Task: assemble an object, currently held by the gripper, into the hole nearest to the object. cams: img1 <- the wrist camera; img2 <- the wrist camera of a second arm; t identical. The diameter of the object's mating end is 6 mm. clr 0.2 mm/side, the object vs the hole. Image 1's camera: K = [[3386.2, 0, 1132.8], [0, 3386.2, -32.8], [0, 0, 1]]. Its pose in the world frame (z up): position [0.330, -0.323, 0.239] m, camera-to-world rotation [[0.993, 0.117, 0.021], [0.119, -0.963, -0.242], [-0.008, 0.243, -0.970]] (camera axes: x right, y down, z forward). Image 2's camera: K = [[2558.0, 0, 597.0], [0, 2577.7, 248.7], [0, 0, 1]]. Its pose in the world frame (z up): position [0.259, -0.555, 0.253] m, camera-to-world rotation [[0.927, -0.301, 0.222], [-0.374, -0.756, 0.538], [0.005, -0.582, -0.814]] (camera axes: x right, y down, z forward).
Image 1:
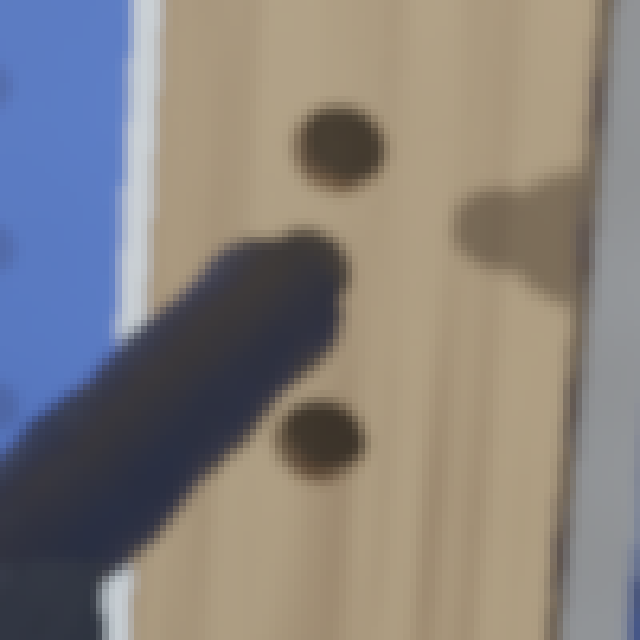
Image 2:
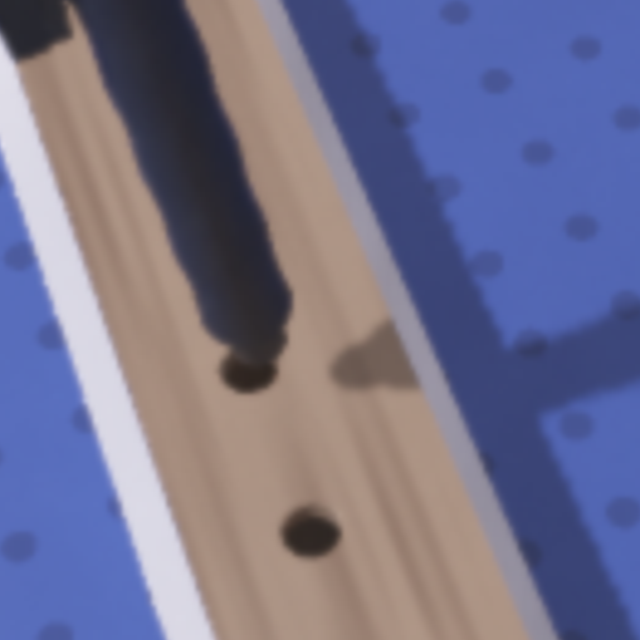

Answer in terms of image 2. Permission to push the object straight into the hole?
No. Swing the object's back end 5.6 degrees right and 2.4 degrees away from the camera, pivoting on its tip. Shift the object 1.6 mm left and 4.5 mm away from the camera. Then push it straight in.
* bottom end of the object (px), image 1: x=310, y=268
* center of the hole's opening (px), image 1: x=340, y=149
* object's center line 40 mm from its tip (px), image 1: x=58, y=515
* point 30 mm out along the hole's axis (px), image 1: x=224, y=295
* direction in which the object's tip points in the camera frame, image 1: [0.11, -0.26, 0.96]
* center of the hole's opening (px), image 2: x=250, y=367
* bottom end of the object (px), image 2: x=260, y=342
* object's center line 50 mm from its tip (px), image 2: x=153, y=63
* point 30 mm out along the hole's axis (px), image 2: x=218, y=205
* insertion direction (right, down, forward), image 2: [-0.01, 0.58, 0.81]
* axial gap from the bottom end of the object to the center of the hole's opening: 11.2 mm
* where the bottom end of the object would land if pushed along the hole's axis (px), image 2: x=270, y=399
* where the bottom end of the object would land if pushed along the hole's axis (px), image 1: x=349, y=215
